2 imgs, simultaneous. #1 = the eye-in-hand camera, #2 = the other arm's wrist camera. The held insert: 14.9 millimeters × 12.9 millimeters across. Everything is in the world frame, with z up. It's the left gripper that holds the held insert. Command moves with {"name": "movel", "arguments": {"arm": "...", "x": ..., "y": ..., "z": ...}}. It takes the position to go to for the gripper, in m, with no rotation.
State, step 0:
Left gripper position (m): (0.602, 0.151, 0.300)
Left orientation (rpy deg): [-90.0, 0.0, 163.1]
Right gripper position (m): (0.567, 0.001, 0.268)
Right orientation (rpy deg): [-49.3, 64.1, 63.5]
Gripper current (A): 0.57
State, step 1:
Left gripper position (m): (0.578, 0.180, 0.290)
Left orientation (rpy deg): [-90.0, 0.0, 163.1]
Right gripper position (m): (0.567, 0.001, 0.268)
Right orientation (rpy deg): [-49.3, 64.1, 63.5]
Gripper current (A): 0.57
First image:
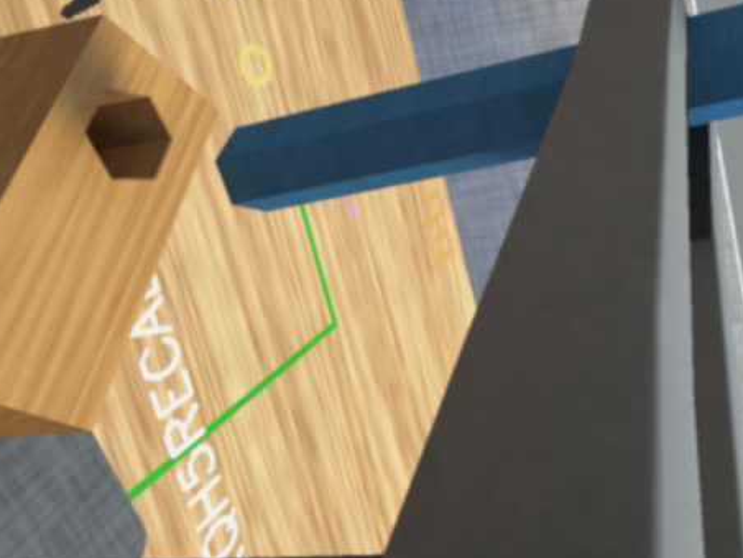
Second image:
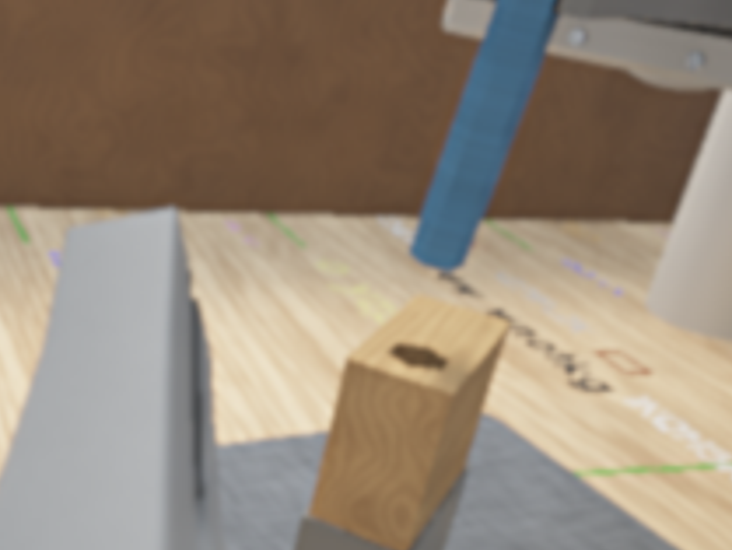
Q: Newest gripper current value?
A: 0.57 A
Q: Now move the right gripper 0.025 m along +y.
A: {"name": "movel", "arguments": {"arm": "right", "x": 0.567, "y": 0.026, "z": 0.268}}
